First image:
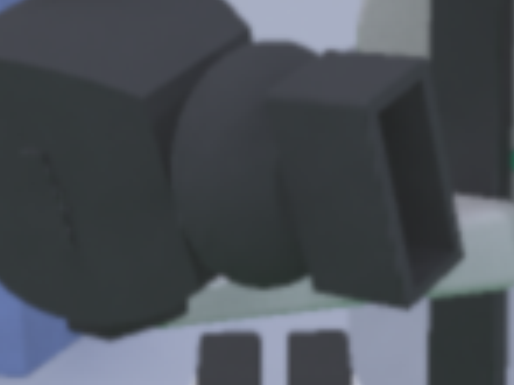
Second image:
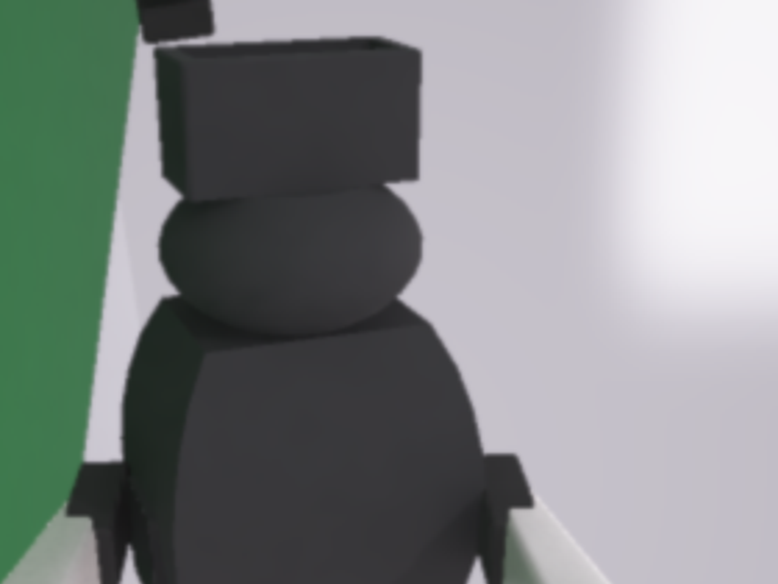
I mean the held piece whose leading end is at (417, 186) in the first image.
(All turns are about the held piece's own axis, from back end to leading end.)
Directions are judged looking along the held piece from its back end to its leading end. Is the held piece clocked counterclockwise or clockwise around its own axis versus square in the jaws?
Clockwise
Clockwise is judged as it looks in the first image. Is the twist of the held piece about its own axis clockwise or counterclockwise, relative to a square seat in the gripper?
Counterclockwise
